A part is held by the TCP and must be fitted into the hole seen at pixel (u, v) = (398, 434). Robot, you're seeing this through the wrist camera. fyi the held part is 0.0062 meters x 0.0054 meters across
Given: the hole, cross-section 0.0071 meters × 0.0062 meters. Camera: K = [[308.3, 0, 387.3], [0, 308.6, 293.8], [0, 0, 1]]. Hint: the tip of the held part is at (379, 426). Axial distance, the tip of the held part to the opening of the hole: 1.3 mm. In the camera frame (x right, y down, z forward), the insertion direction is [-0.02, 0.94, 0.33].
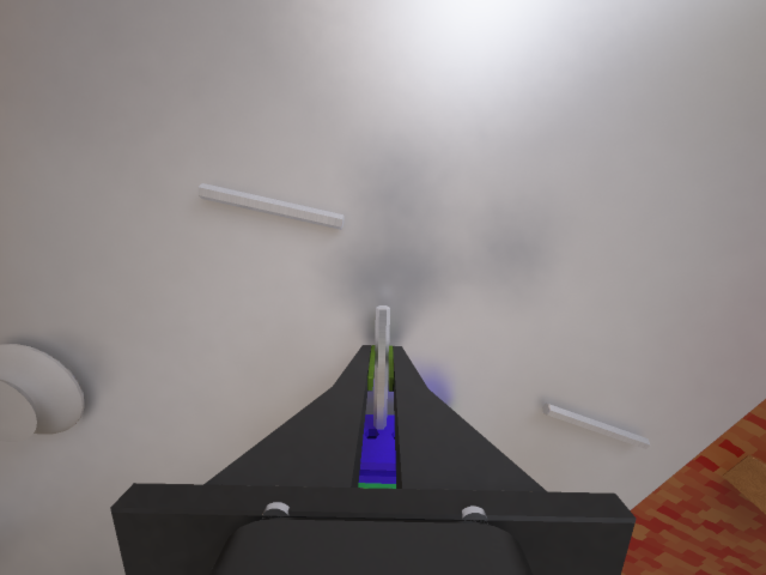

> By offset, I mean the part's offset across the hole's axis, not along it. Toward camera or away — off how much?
3.7 mm away from the camera.
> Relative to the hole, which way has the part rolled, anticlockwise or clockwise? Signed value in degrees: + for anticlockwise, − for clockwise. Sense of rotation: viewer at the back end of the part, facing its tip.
2
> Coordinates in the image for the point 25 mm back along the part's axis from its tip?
(381, 377)
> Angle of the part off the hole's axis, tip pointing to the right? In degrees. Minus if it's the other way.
0
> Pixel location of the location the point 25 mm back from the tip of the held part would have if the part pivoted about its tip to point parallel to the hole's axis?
(380, 380)
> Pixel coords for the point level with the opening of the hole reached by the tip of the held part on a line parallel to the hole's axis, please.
(379, 428)
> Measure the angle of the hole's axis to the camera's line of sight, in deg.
46
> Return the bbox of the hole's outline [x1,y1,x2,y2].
[391, 429, 406, 440]
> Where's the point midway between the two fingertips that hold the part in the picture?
(382, 350)
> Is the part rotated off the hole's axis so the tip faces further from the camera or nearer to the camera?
nearer
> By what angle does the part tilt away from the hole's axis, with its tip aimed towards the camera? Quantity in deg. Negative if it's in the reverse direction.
5
